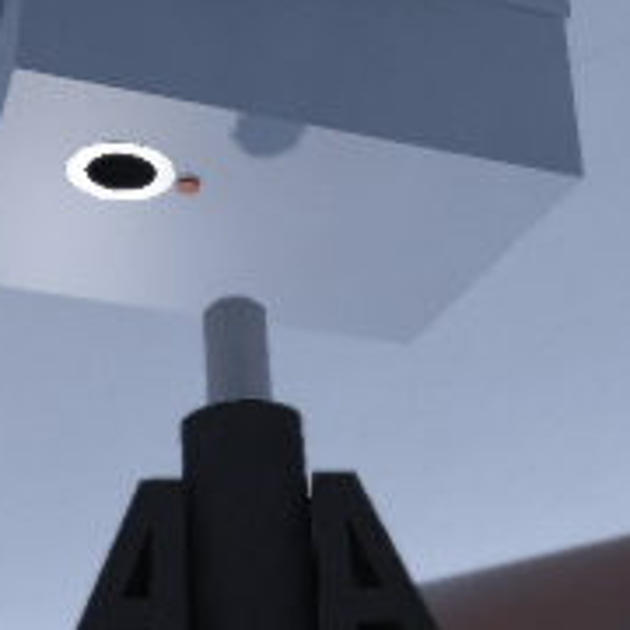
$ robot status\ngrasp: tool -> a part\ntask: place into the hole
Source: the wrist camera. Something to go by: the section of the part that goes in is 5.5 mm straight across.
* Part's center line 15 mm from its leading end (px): (244, 468)

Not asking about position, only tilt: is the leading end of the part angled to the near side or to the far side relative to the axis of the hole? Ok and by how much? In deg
1° to the far side
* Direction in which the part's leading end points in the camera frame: [-0.06, -0.90, 0.44]
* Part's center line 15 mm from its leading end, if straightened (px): (231, 469)

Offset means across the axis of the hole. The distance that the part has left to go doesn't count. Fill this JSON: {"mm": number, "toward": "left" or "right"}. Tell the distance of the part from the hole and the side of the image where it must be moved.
{"mm": 9.9, "toward": "left"}

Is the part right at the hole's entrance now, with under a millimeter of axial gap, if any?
No

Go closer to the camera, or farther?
Closer.

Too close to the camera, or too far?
Too far.
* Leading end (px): (233, 305)
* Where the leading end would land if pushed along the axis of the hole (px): (234, 224)
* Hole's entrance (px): (121, 172)
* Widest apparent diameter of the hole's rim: 73 px
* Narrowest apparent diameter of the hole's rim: 38 px

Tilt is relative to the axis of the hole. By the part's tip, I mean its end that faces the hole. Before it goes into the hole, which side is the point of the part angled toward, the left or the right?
It's angled toward the left.
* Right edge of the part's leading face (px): (255, 304)
